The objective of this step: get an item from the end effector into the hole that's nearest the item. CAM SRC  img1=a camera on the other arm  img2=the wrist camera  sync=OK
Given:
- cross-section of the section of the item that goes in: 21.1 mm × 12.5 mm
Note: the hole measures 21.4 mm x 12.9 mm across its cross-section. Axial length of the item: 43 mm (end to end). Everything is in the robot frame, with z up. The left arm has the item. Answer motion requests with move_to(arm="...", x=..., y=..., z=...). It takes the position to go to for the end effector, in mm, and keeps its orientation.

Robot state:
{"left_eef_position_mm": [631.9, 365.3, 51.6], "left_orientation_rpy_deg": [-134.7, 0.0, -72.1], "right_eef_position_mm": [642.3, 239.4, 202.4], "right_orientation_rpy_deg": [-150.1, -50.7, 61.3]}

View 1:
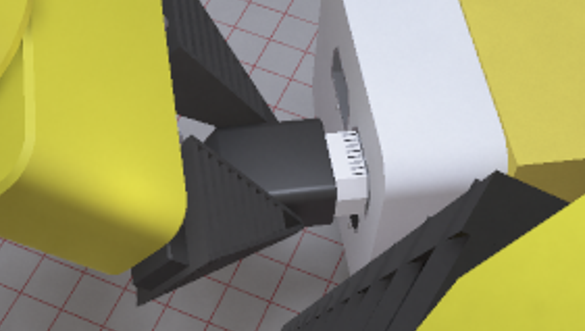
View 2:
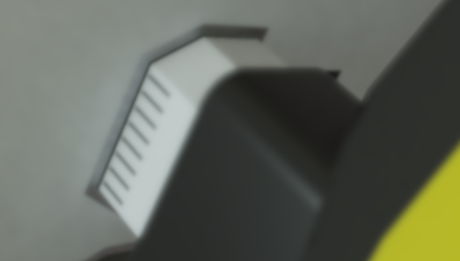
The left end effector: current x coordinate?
631.9 mm
